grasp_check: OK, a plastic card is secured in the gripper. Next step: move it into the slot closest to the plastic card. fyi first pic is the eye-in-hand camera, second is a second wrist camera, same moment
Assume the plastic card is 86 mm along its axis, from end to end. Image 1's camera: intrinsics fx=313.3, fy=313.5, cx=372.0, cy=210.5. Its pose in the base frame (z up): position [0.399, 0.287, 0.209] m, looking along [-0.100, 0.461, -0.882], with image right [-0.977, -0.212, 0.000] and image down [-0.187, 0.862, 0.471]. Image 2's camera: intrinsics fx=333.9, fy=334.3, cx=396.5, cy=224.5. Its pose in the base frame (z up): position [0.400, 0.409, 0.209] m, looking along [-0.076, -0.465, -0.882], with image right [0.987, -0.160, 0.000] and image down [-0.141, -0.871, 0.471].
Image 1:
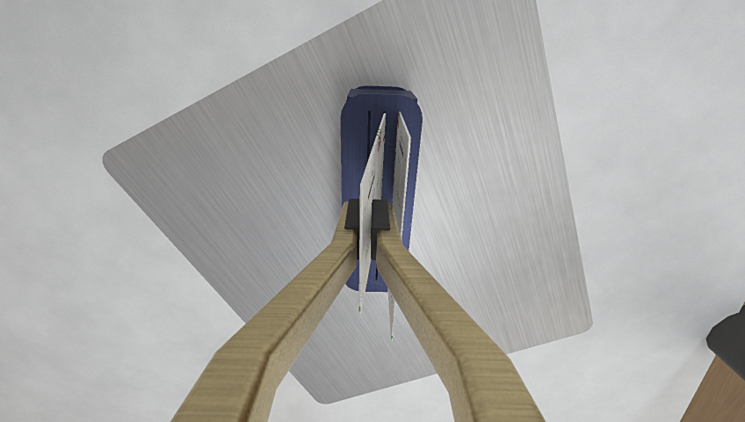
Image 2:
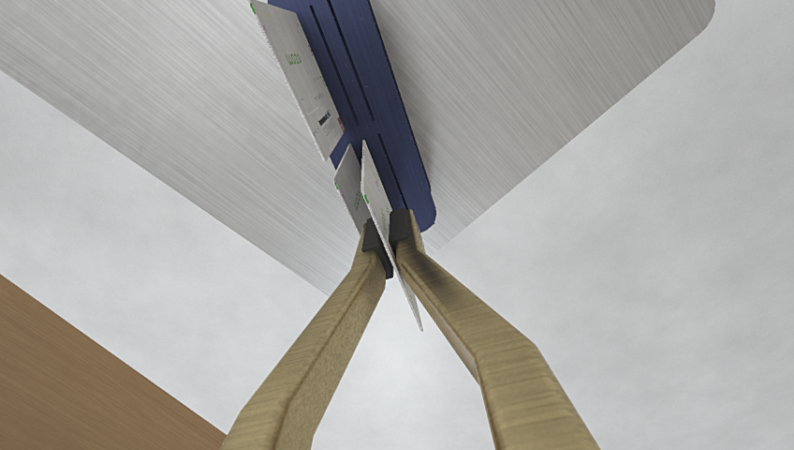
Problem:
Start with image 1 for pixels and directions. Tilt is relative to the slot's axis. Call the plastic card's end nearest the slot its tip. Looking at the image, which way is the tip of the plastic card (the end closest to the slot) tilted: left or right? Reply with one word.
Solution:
right

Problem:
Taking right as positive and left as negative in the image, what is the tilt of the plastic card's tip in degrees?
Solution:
7°

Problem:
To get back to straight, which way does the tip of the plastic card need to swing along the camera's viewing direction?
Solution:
Away from the camera

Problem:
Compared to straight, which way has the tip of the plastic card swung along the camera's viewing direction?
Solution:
Toward the camera
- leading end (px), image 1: (382, 161)
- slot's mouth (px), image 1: (382, 160)
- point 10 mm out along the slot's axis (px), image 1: (382, 166)
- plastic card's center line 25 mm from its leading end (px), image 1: (378, 180)
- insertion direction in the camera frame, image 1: [0.00, -0.47, 0.88]
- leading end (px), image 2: (382, 187)
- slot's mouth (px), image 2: (382, 185)
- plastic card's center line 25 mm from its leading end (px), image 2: (384, 202)
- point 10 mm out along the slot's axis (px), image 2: (381, 192)
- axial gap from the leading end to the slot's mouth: 2.7 mm
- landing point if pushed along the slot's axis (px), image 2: (382, 185)
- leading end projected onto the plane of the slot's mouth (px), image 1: (382, 160)

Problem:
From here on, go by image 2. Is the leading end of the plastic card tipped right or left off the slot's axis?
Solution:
left

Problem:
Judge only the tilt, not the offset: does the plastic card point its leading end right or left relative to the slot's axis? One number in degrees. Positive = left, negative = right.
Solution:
4
